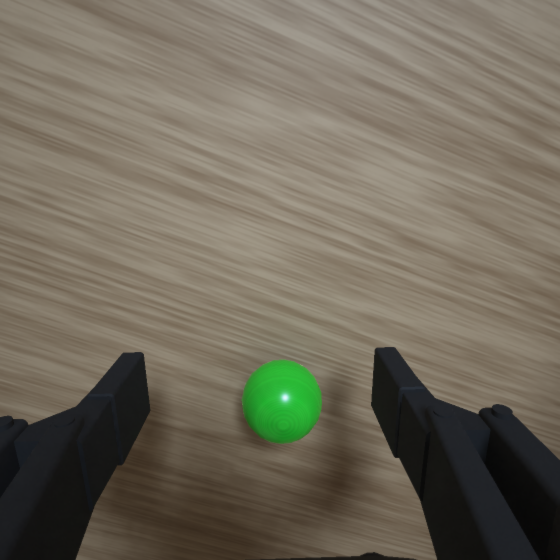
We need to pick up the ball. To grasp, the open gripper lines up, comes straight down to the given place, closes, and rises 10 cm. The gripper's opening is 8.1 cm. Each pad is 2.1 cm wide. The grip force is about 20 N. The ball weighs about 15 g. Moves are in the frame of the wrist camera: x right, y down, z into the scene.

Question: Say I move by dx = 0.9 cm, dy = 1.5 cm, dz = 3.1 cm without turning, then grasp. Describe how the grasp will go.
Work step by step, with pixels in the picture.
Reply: Open fingertips: [193, 396] and [376, 392]
Their height above the table: 2.1 cm
Way in: clear.
The fingers overlap it by 1.5 cm from their tips.
Width at the pads: 3.5 cm
Once gripped, the pads press on it about 10° from head-on.
Weight: about 15 g
Center of mass: [281, 400], 0.5 cm horizontally from the middle of where it's gripped
The pads can hold that.
Answer: It's held firmly, and lifts cleanly.

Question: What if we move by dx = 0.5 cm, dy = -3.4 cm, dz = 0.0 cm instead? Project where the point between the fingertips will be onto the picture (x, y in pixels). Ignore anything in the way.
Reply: [275, 285]

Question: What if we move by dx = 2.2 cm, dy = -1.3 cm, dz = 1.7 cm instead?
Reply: [316, 336]
